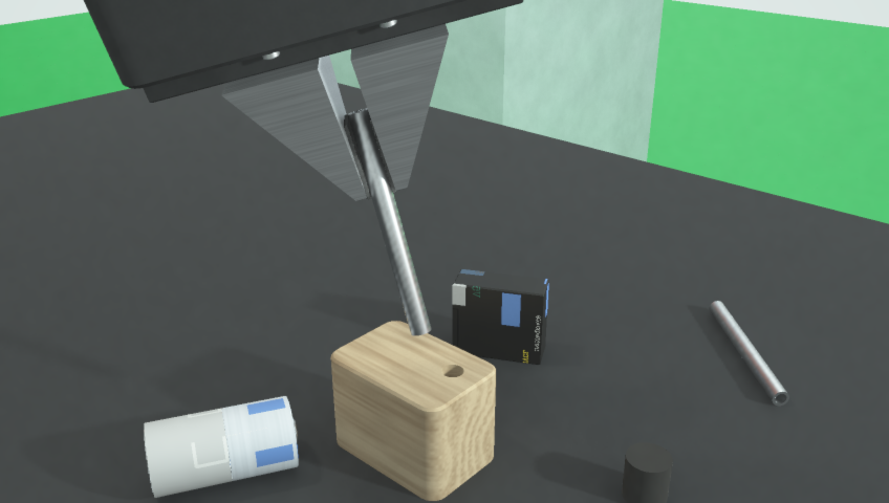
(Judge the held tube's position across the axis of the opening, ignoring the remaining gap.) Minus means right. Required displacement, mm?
-11 mm
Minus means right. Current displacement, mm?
11 mm
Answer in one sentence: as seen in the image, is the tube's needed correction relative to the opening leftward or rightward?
Its needed correction is rightward.
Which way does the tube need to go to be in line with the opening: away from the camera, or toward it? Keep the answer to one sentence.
It needs to go away from the camera.
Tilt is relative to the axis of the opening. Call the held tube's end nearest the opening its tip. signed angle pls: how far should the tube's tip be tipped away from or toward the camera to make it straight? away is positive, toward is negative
+11°
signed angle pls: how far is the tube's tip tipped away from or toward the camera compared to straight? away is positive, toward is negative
-11°
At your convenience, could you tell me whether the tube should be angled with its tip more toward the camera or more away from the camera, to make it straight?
Away
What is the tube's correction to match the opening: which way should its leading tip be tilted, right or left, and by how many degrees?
Left, 14 degrees
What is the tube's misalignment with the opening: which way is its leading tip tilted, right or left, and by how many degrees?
Right, 14 degrees
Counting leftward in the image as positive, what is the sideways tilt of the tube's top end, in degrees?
14°
